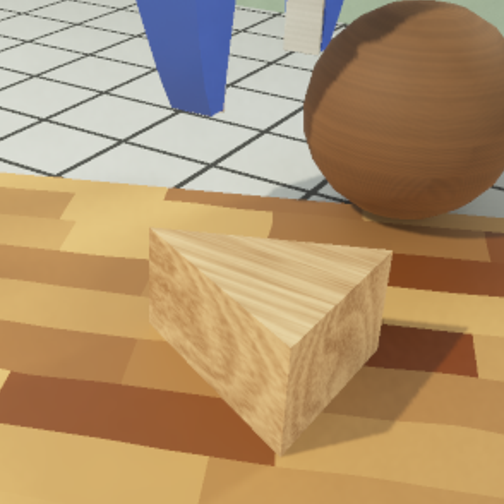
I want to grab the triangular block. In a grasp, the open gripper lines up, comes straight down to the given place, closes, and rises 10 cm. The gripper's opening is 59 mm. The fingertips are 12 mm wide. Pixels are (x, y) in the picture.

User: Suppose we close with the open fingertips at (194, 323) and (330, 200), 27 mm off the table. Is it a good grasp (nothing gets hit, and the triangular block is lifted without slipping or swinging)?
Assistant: No
